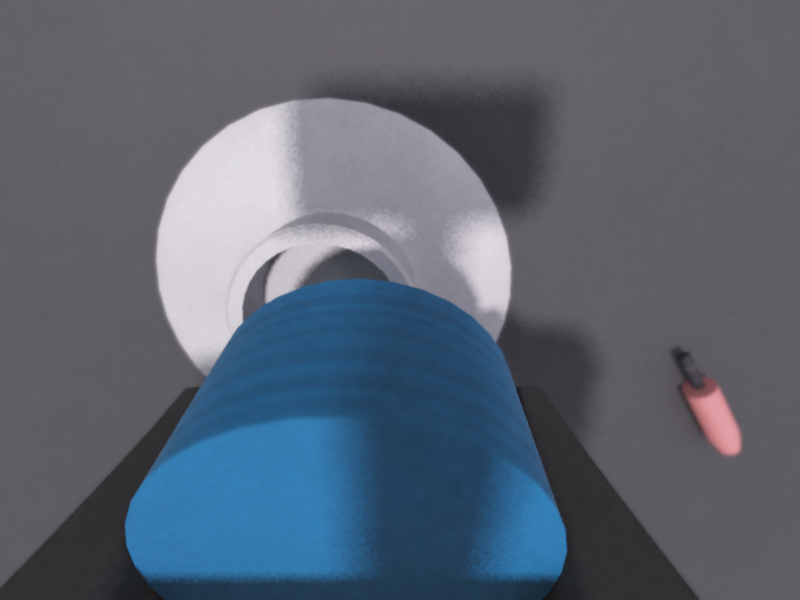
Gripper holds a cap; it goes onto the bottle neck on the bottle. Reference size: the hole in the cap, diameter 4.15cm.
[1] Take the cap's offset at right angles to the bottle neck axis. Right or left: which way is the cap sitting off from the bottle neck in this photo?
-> right
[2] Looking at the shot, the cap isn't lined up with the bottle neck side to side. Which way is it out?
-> Right
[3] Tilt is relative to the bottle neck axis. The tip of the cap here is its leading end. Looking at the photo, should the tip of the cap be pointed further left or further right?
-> It should be pointed further right.
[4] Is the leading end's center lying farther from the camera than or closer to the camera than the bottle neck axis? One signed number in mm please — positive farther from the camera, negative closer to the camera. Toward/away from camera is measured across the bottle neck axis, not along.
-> 2.7
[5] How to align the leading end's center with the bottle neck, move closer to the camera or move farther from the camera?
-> closer
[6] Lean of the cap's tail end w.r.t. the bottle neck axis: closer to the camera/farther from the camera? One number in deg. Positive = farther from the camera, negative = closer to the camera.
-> 9.5
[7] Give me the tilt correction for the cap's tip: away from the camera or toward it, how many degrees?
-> Away from the camera, 9.5°
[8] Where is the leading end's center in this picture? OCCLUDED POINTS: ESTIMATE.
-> x=365, y=406
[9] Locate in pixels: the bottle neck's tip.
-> x=323, y=321
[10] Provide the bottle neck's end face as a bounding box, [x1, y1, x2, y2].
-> [228, 228, 416, 401]
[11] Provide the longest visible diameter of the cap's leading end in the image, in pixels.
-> 294 px
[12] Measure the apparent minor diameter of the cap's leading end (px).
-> 217 px
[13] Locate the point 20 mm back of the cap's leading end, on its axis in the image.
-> x=353, y=531
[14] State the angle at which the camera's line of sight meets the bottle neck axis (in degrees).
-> 25.8°
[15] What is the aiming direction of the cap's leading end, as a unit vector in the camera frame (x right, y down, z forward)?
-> [0.00, -0.51, 0.86]
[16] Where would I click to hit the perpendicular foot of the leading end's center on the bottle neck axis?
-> x=300, y=376
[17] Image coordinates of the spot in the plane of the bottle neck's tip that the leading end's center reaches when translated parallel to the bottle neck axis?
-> x=373, y=346
